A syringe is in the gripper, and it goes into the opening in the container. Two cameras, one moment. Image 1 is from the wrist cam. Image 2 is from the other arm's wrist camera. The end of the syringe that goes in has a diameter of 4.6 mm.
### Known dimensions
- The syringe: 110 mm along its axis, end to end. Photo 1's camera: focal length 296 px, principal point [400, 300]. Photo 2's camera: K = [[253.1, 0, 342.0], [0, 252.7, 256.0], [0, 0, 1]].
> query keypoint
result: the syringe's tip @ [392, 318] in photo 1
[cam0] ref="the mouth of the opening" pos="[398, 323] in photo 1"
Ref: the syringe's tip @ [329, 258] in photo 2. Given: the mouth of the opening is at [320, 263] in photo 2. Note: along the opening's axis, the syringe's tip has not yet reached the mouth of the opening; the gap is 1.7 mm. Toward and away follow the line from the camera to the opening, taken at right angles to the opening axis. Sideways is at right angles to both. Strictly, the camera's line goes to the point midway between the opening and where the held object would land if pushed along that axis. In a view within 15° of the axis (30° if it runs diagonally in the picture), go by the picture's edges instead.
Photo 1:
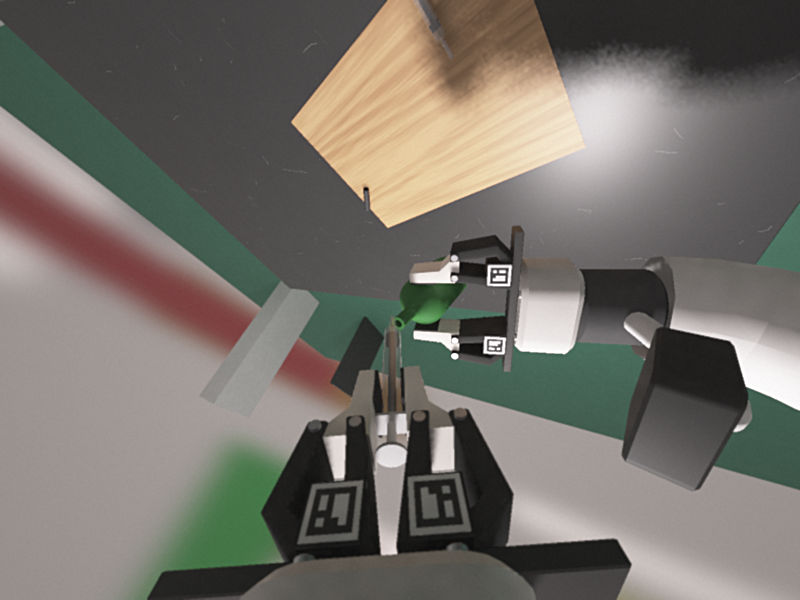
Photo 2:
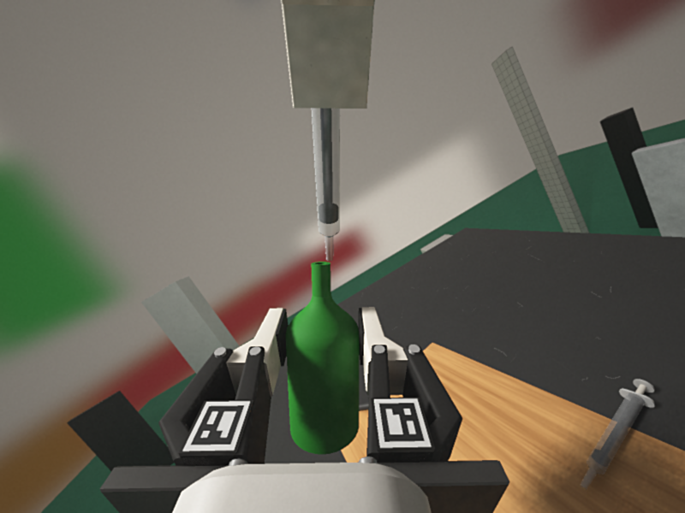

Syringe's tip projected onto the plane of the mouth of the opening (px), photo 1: [393, 317]
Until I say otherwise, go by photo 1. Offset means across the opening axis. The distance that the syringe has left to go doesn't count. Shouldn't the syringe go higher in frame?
No
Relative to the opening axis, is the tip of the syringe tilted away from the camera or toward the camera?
Away
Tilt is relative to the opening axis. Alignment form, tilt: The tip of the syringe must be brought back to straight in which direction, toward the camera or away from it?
The tip must be brought back 24° toward the camera.
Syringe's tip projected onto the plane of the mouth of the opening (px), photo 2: [329, 262]
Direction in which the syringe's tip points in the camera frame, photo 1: [-0.02, -0.42, 0.91]
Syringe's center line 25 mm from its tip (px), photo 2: [328, 219]
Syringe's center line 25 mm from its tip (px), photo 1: [392, 337]
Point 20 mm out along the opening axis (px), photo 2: [319, 225]
